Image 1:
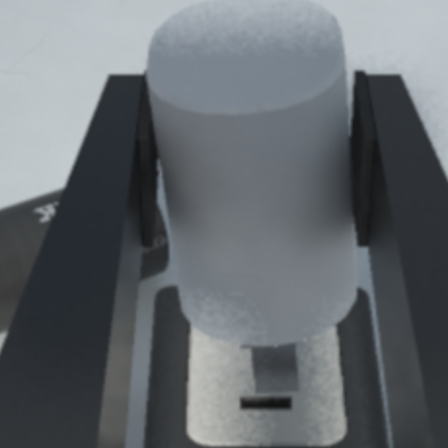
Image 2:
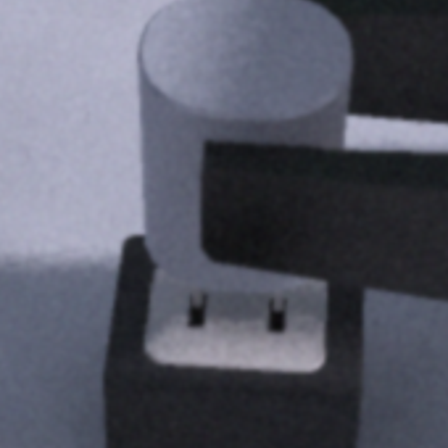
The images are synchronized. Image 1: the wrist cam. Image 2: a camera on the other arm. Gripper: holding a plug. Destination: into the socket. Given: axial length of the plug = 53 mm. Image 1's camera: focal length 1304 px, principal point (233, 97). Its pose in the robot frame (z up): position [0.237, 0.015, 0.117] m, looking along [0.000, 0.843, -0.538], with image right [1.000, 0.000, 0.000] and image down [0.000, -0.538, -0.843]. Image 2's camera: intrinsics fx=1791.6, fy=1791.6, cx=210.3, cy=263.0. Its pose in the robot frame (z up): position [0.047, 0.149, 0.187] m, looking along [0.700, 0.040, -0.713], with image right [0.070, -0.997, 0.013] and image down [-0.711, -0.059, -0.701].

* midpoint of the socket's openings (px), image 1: (264, 371)
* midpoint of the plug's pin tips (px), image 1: (276, 359)
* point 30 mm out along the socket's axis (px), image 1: (267, 210)
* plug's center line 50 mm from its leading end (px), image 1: (247, 69)
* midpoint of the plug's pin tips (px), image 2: (238, 294)
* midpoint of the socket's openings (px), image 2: (237, 313)
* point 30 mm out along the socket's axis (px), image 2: (242, 173)
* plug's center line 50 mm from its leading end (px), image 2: (244, 68)
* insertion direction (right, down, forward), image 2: [-0.01, 0.70, 0.71]
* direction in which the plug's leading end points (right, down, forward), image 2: [0.00, 0.63, 0.77]
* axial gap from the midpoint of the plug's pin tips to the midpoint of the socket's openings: 2.5 mm
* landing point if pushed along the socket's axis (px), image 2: (238, 305)
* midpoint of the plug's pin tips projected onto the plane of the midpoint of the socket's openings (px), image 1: (276, 371)
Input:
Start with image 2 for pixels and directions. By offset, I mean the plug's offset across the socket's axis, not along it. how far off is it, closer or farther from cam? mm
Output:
farther, 1.6 mm
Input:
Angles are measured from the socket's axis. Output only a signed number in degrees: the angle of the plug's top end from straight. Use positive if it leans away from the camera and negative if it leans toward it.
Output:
-5.2
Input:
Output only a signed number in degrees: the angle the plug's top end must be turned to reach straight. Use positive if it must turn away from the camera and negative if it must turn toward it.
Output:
5.2
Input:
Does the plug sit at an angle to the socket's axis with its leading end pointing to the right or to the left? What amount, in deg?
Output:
right, 0.4°
